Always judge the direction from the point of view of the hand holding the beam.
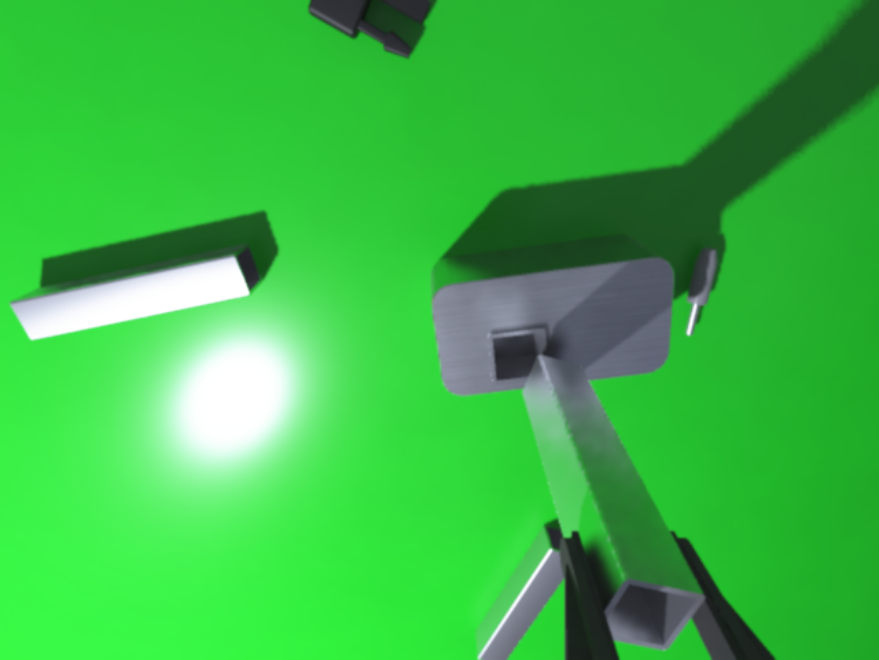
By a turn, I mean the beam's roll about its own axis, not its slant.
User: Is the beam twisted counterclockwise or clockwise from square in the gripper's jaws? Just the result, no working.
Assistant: Clockwise
